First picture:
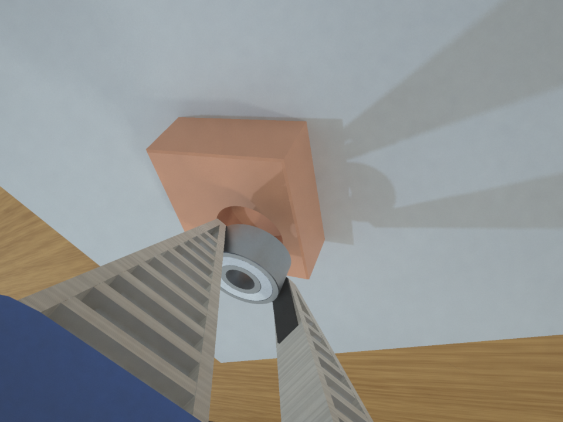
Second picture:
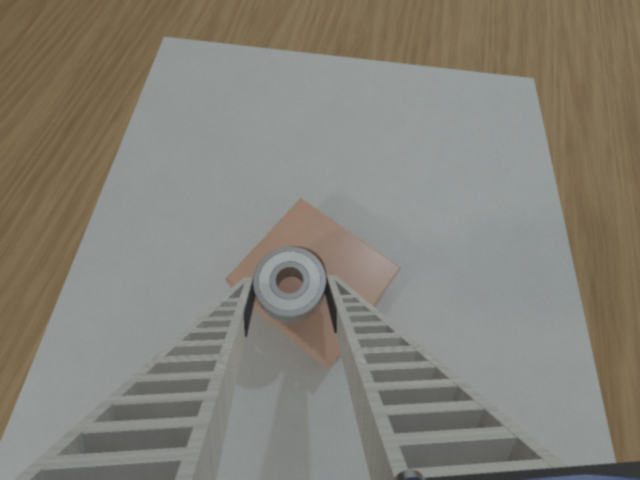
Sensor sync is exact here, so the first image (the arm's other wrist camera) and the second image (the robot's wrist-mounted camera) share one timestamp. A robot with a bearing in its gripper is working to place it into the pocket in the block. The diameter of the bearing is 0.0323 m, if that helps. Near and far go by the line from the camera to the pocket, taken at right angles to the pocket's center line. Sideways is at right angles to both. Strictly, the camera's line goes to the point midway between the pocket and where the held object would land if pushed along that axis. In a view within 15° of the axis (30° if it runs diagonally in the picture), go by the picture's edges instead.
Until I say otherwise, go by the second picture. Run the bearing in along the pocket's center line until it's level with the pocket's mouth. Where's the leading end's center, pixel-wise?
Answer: [291, 297]
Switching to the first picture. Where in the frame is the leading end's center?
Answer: [254, 251]
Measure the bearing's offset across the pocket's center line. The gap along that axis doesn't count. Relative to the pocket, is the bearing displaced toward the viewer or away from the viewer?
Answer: Toward the viewer
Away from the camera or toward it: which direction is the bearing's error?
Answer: Toward the camera.
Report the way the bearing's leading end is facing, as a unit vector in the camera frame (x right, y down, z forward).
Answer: [0.33, -0.68, 0.66]
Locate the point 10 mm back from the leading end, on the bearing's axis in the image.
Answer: [244, 270]
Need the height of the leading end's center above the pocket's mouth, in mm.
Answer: 14.9
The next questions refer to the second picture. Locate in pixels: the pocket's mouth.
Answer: [295, 274]
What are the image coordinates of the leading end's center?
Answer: [291, 289]
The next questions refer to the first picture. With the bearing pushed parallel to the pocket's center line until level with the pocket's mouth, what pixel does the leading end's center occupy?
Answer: [267, 226]
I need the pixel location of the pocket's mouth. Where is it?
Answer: [249, 233]
